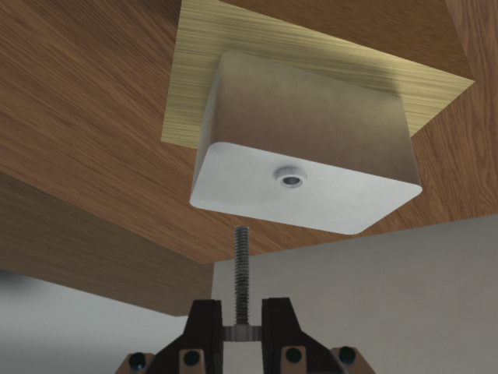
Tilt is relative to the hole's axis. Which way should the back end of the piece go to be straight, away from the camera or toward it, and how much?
Toward the camera, 10 degrees.

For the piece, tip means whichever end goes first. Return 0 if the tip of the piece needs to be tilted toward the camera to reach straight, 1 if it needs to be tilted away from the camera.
1

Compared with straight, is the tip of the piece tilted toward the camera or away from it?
The tip is tilted 10° toward the camera.

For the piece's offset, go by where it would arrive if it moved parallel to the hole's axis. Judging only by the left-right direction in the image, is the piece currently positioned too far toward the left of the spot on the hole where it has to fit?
Yes

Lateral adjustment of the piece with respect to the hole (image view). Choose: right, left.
Right

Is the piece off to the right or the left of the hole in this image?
The left

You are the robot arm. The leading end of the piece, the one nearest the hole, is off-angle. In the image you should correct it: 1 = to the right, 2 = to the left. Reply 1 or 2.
1

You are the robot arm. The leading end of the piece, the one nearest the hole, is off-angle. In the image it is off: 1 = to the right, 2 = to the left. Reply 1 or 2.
2

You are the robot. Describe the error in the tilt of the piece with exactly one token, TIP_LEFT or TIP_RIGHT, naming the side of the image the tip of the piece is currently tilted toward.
TIP_LEFT

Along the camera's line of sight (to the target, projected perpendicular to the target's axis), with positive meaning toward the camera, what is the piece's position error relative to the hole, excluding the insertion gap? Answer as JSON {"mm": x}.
{"mm": 7}
